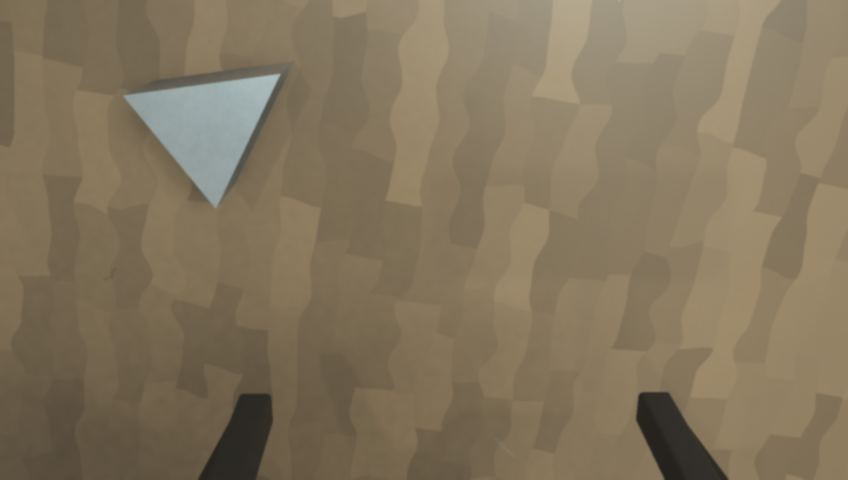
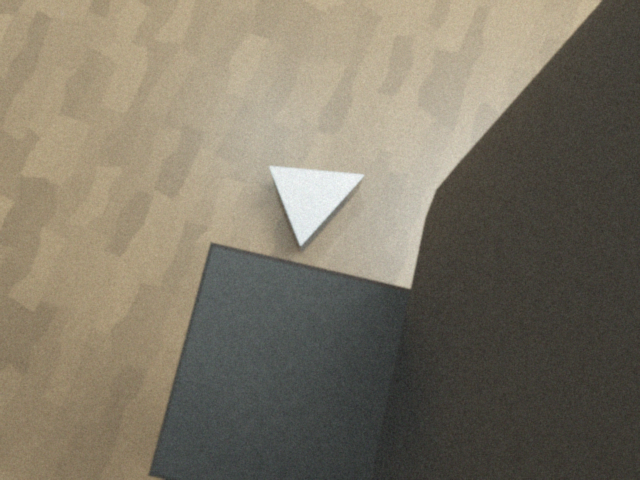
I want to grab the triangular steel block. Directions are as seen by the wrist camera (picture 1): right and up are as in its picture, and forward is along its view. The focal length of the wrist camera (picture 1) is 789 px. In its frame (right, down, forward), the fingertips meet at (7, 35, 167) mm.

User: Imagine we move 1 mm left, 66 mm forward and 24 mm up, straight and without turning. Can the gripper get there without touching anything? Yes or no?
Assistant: No
